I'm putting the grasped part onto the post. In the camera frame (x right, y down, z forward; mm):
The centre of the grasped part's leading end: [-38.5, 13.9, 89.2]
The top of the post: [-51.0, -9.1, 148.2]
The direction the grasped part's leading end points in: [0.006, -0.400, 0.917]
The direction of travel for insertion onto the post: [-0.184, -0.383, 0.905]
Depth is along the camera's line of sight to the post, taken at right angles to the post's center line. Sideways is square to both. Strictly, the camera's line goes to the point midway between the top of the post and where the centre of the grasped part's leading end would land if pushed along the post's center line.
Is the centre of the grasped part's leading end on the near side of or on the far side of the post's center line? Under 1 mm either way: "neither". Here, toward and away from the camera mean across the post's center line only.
Near side

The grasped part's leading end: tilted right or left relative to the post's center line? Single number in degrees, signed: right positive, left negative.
10

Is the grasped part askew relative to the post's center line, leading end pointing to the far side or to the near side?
Near side
